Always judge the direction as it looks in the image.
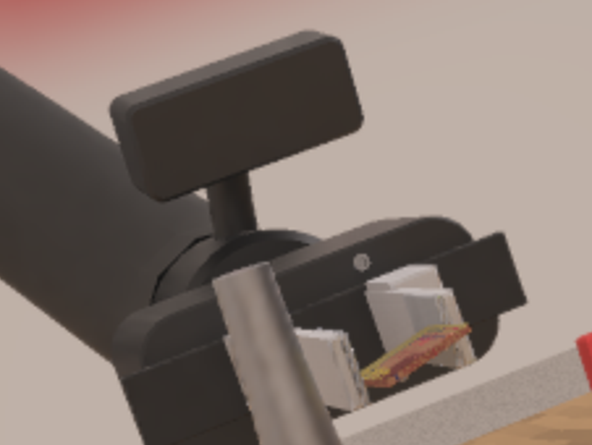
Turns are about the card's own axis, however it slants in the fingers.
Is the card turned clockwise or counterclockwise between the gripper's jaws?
Counterclockwise
